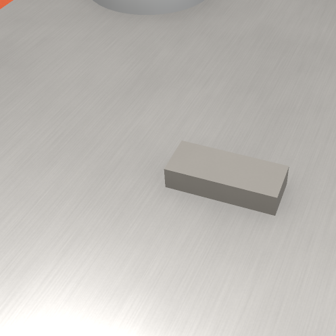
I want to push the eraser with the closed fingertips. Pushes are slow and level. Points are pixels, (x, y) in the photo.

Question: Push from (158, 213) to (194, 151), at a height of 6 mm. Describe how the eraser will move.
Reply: It slides, and turns clockwise by about 45° (seen from above).
